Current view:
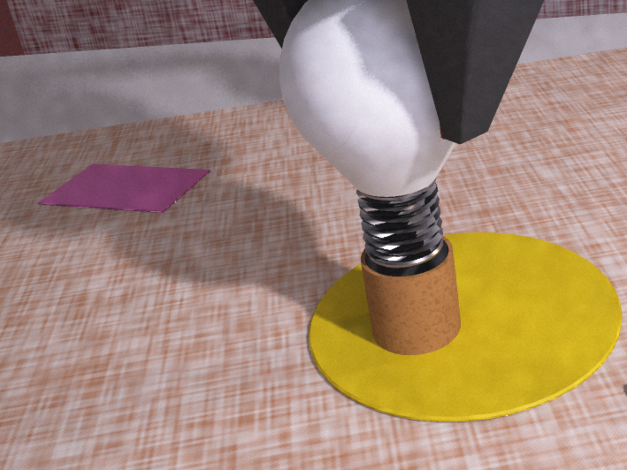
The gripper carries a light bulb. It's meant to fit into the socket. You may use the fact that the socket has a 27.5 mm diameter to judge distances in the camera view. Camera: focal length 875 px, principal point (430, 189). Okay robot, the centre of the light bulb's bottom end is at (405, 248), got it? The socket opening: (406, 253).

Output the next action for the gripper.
It's lined up and straight, so guide it straight in.
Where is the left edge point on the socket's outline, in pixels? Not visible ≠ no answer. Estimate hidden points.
(364, 259)
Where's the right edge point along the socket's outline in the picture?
(448, 247)
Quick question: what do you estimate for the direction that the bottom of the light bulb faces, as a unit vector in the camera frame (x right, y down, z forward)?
[0.10, 0.88, 0.46]
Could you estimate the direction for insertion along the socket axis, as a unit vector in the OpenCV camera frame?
[0.10, 0.88, 0.46]
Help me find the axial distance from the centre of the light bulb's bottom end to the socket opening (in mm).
2 mm
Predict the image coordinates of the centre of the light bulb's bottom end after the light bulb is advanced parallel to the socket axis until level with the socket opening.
(405, 253)
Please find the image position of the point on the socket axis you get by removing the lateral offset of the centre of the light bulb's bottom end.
(406, 248)
